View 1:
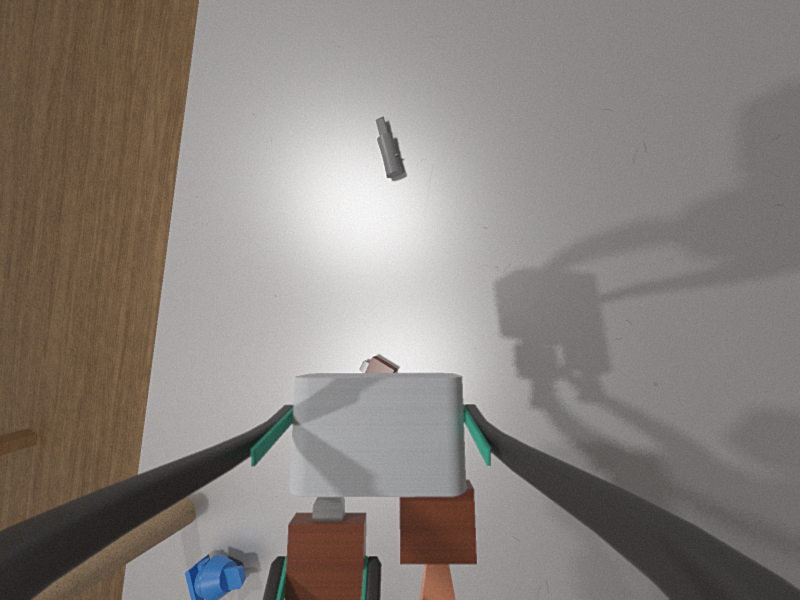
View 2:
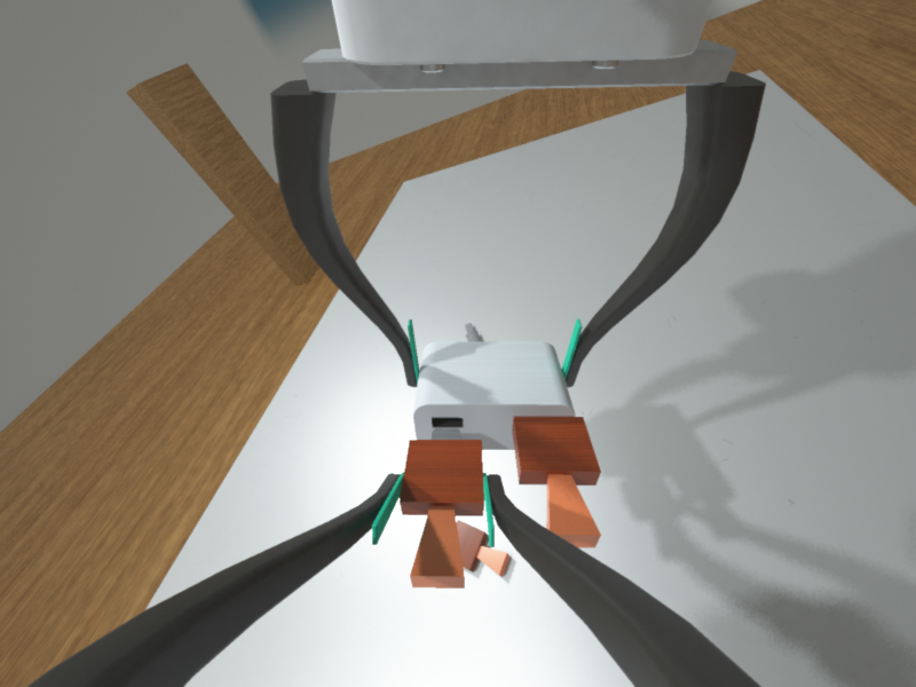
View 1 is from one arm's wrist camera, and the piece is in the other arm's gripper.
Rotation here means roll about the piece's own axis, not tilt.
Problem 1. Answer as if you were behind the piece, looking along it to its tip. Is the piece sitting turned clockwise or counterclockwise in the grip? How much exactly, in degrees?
0°
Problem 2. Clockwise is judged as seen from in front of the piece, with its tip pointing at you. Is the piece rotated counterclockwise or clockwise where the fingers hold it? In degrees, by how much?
0°
